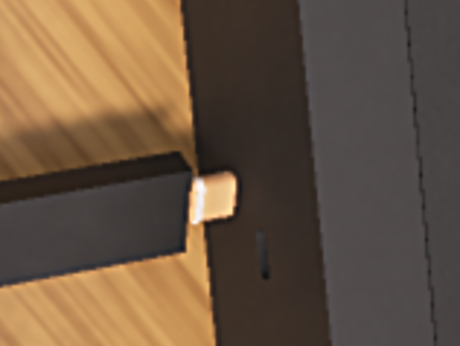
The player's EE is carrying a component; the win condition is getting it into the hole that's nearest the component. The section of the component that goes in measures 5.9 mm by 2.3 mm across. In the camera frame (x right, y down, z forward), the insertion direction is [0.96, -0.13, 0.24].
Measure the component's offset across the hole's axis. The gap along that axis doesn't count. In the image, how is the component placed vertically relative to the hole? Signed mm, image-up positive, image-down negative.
+7.5 mm

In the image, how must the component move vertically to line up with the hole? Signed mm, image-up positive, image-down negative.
-7.5 mm

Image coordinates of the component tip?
(230, 193)

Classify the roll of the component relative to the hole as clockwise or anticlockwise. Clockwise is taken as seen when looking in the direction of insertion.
Clockwise

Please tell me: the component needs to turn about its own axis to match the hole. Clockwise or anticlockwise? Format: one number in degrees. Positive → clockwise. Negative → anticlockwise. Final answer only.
-28

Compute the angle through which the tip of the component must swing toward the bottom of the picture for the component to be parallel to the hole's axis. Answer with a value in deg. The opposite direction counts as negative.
1

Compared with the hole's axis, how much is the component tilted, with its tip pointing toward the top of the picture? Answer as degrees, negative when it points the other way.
1

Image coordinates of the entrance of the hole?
(262, 254)

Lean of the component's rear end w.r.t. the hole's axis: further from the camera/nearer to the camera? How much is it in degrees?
1 deg further

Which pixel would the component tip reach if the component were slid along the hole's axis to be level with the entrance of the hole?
(234, 192)

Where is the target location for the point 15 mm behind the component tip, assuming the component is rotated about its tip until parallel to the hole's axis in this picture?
(110, 213)

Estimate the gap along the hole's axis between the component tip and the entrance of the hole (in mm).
0.5

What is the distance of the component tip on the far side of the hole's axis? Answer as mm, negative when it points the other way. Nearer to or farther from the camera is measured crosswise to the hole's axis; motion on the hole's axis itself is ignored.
4.7
